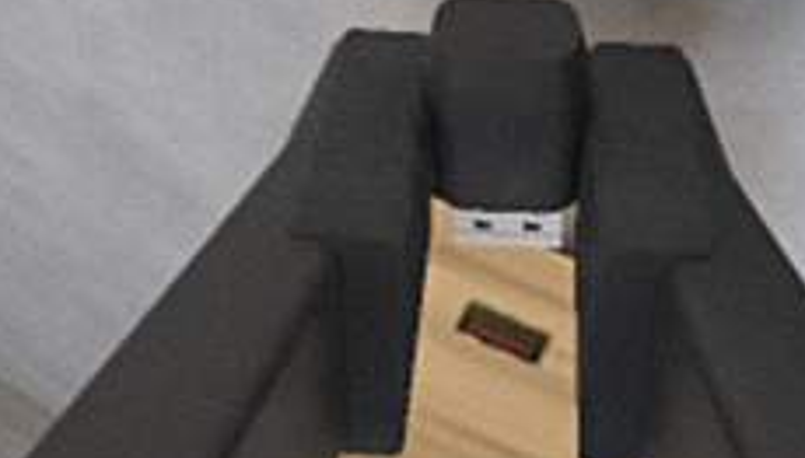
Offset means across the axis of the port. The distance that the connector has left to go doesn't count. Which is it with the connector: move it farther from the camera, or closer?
Move it farther from the camera, 2.2 mm.
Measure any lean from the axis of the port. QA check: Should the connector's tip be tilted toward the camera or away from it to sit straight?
The tip should be tilted 2° away from the camera.
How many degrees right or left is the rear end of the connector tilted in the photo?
2° left.
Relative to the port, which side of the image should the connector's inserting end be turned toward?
Left
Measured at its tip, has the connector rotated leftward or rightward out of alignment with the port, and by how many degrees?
Rightward, 2°
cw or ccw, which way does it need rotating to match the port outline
cw
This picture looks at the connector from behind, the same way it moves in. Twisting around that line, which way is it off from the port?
Counterclockwise.
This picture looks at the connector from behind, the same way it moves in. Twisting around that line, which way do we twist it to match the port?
Clockwise.
